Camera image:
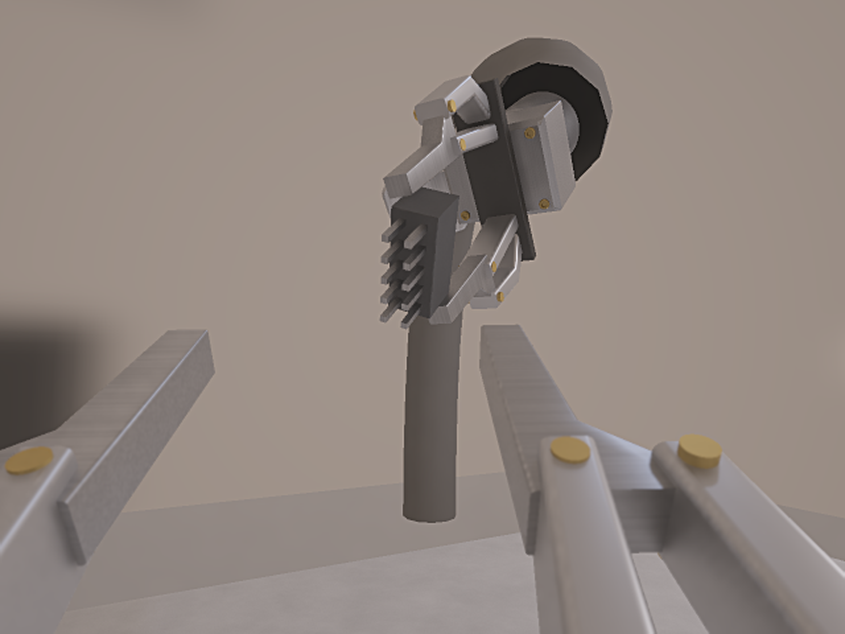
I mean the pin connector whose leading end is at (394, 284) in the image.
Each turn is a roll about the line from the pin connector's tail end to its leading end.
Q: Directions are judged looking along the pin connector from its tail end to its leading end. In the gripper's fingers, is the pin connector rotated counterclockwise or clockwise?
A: counterclockwise
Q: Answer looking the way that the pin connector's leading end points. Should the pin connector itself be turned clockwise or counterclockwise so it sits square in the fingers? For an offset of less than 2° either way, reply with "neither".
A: clockwise
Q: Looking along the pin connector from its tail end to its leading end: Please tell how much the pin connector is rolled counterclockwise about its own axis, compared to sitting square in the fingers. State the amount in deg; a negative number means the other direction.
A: 22
